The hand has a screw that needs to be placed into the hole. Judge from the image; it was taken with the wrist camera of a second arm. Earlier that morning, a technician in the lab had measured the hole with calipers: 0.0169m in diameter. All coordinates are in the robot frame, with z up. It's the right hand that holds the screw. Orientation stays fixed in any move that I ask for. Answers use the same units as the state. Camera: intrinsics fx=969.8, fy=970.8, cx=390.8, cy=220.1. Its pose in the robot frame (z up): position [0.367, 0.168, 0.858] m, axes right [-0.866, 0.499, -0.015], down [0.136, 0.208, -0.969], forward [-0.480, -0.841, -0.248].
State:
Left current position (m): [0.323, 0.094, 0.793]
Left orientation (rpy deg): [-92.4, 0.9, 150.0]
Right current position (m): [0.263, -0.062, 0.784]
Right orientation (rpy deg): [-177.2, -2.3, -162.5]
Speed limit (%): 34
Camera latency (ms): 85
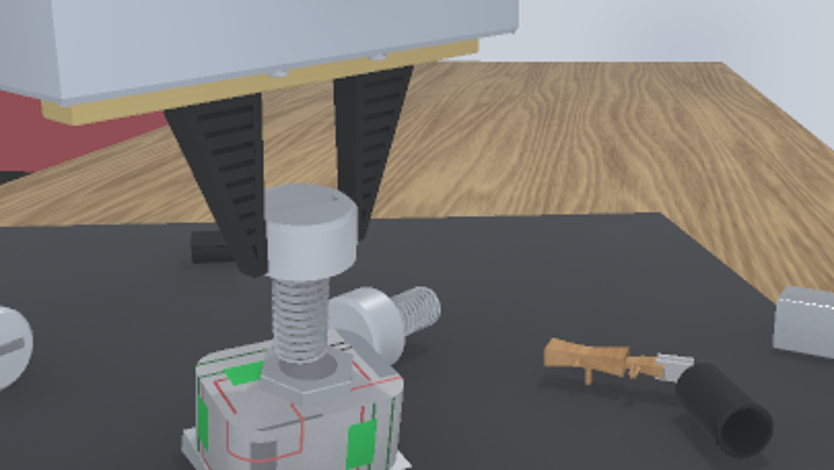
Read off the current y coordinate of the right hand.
-0.062 m

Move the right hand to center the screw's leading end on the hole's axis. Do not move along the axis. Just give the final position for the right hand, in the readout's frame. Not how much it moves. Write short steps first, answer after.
Now at [0.263, -0.062, 0.784]
Move by [-0.001, 0.003, -0.001]
x: 0.263 - 0.001 = 0.262
y: -0.062 + 0.003 = -0.059
z: 0.784 - 0.001 = 0.783
Answer: [0.262, -0.059, 0.783]
